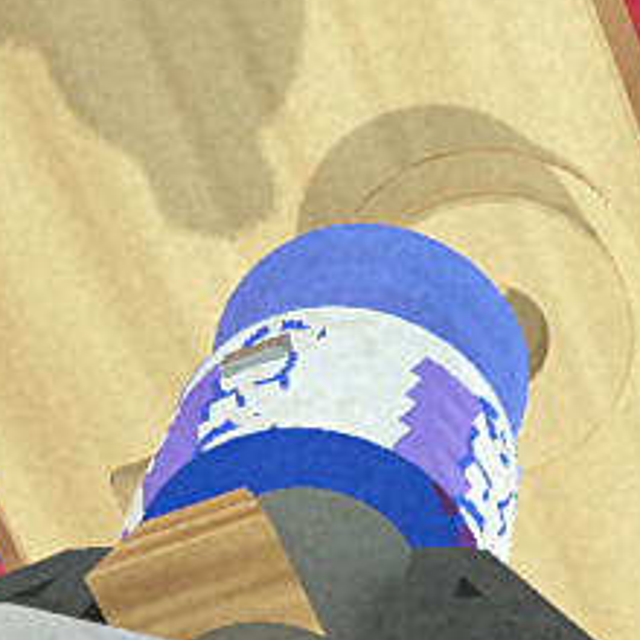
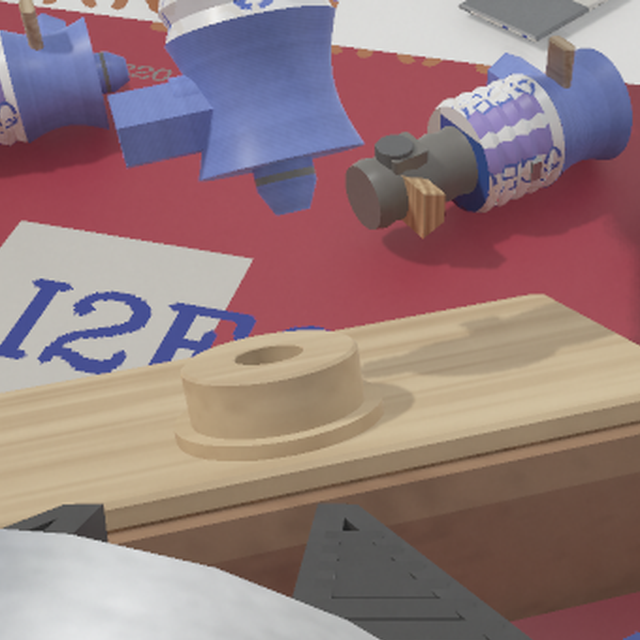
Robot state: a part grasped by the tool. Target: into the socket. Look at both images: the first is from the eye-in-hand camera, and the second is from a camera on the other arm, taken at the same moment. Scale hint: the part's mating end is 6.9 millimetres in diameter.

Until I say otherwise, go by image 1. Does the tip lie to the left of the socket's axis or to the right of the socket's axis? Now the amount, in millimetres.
7.9 mm left

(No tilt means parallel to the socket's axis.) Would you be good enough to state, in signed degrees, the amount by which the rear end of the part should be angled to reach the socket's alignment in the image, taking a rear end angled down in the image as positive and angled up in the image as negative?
-6°

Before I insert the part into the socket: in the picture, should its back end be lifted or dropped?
Lifted

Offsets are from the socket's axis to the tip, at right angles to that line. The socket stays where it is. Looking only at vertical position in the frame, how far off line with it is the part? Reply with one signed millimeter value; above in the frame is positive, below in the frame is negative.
+3.6 mm

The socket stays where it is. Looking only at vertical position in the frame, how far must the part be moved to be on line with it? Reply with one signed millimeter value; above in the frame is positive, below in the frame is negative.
-3.6 mm
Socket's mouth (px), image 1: (492, 341)
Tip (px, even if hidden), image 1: (379, 344)
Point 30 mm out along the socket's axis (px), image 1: (526, 471)
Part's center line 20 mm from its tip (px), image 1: (343, 472)
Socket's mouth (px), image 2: (268, 354)
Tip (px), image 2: (293, 212)
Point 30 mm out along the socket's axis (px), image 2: (219, 73)
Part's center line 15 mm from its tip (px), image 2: (261, 75)
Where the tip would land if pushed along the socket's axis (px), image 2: (312, 332)
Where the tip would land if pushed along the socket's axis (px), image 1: (376, 293)
